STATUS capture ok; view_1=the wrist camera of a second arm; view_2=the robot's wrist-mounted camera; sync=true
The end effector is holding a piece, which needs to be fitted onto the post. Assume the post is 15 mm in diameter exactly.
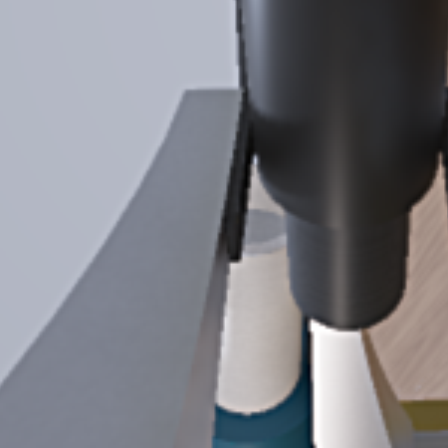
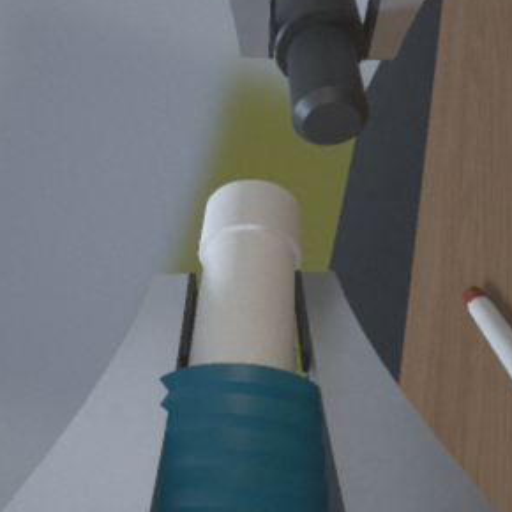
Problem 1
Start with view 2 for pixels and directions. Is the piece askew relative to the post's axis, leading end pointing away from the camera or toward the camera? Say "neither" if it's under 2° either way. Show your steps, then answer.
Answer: Leading end at (253, 213)
50 mm back along its center line: (233, 474)
If it were straight, that would be at (254, 481)
The difference has a component of 6.6 px toward the camera
At about 1.56 px/mm, that's 6.6 / 1.56 = 4.2 mm
Its rear end leans asin(4.2 / 50) = 5° that way, so its leading end points away from the camera
Answer: away

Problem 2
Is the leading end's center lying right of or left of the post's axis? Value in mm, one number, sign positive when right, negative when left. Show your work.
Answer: Leading end at (253, 213), post at (331, 124)
Gap along the axis ≈ 6.6 mm
Pushed straight on, it lands at (253, 189)
Its miss has a component of 81.7 px left
Scale that way ≈ 4.87 px/mm
Offset = 81.7 / 4.87 = 16.8 mm
Answer: -16.8

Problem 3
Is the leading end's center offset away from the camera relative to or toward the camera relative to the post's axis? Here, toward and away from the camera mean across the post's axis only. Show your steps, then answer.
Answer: View 2: leading end at (253, 213), post at (331, 124)
View 1: leading end at (251, 201), post at (348, 285)
Let g be the gap along the axis, d the offset away from view 2's camera, and s the offset to the right in view 2
s ≈ -16.8 mm
In view 2 it looks 15.4 mm out along the axis: 0.67 g + 0.73 d + 0.1 s = 15.4
In view 1 it looks -12.0 mm out along the axis: 0.56 g - 0.82 d + 0.1 s = -12.0
Solving: g = 6.8 mm, d = 17.2 mm
Answer: away

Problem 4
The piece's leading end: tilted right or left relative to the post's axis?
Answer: right
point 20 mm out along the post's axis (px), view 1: (348, 370)
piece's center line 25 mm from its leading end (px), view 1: (251, 309)
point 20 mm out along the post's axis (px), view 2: (344, 206)
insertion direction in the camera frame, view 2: [-0.03, -0.78, 0.63]
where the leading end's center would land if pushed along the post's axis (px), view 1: (248, 172)

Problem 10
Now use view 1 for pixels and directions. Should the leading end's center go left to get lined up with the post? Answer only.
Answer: no

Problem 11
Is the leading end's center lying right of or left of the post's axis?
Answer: left
